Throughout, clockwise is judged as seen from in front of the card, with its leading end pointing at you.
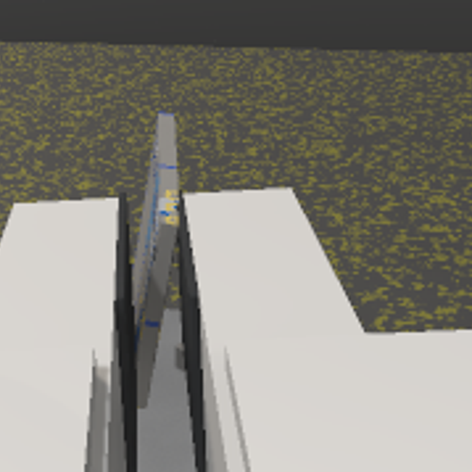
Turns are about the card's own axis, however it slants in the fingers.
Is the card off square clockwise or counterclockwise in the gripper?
Counterclockwise
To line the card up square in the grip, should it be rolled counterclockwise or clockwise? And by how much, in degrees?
Clockwise, 11°
